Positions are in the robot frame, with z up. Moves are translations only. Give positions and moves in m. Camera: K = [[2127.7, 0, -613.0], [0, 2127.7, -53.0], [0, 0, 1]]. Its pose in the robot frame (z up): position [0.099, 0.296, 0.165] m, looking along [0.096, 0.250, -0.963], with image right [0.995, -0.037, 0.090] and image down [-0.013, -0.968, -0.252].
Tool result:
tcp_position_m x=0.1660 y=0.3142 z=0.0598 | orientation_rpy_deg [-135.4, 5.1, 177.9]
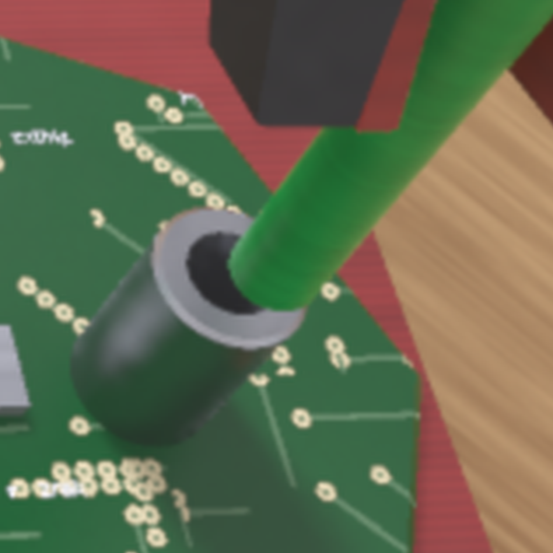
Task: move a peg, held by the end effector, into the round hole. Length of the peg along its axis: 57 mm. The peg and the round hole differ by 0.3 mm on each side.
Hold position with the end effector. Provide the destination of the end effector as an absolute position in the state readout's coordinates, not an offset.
x=0.1660 y=0.3142 z=0.0598
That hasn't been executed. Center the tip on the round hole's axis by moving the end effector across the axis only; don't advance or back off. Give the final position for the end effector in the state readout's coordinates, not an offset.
x=0.1663 y=0.3167 z=0.0589
